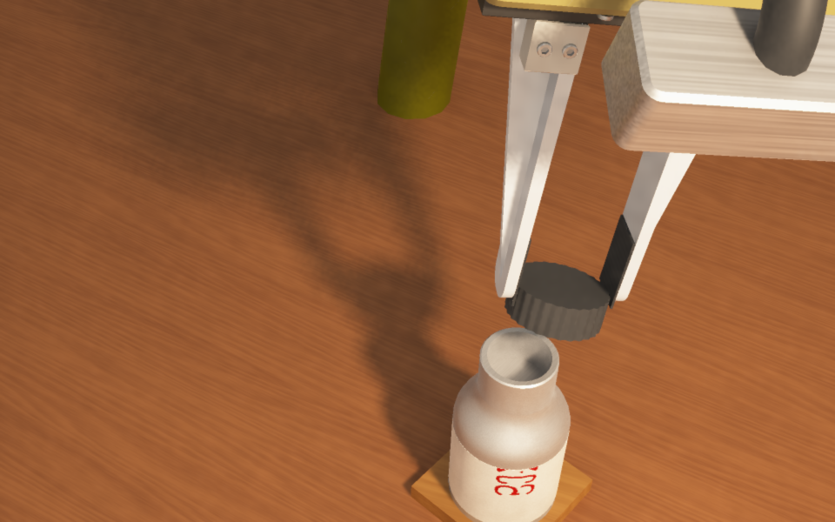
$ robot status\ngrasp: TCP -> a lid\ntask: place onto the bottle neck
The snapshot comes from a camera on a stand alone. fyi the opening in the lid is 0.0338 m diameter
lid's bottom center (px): [552, 315]
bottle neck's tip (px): [519, 355]
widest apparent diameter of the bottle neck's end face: 77 px
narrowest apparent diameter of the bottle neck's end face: 57 px
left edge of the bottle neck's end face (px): [482, 349]
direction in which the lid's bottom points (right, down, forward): [-0.19, 0.88, 0.43]
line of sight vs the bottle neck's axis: 41 deg
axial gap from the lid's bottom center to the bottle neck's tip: 22.1 mm
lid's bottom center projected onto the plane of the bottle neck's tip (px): [546, 352]
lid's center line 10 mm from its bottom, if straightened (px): [555, 297]

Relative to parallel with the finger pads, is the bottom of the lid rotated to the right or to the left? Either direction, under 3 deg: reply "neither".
left

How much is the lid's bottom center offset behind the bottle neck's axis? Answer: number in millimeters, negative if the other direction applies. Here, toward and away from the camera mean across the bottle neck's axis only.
4.2

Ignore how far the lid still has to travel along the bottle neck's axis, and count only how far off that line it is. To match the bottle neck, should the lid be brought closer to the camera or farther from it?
Closer

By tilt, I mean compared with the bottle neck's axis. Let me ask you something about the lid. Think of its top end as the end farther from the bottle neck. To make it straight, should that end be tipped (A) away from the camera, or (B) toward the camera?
B
